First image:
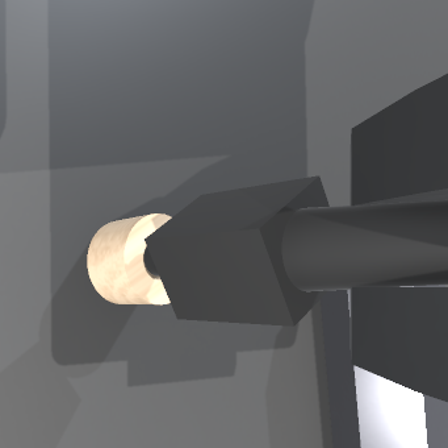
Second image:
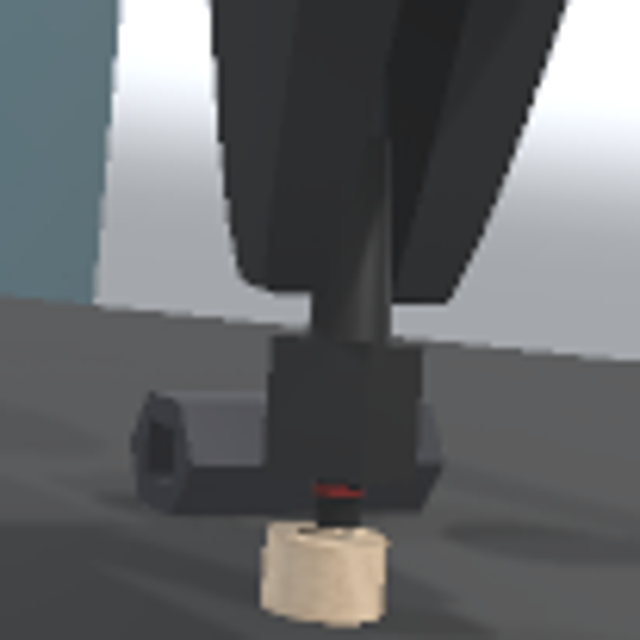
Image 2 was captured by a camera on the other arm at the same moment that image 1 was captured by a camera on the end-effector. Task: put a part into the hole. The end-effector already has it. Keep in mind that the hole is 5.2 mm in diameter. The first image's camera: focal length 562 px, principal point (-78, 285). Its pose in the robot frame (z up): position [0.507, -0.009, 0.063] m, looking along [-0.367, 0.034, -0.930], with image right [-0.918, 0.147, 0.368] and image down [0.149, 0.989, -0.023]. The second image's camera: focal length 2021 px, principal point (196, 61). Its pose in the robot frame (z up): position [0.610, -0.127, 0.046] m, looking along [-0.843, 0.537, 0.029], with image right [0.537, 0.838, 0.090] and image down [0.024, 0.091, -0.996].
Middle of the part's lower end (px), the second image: (336, 526)
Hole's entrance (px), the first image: (160, 259)
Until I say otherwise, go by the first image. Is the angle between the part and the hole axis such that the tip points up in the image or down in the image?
Up
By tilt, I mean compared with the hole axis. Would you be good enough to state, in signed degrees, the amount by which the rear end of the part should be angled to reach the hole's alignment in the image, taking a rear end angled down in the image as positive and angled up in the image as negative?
-2°
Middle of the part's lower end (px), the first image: (156, 257)
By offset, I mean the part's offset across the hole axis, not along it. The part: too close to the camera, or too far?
Too close
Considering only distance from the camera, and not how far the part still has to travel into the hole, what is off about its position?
It is too close to the camera
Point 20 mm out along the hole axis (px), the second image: (345, 329)
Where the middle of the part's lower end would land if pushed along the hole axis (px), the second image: (335, 537)
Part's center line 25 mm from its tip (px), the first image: (393, 245)
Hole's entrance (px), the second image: (327, 533)
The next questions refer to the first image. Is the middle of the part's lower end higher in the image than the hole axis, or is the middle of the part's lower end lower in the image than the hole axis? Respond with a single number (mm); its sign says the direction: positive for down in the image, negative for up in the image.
-0.2
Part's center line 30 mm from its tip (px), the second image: (356, 217)
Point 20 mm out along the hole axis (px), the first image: (318, 244)
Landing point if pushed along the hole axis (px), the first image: (150, 258)
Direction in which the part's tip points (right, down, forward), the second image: [-0.08, 0.99, -0.12]
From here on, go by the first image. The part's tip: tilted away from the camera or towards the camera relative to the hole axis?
Towards
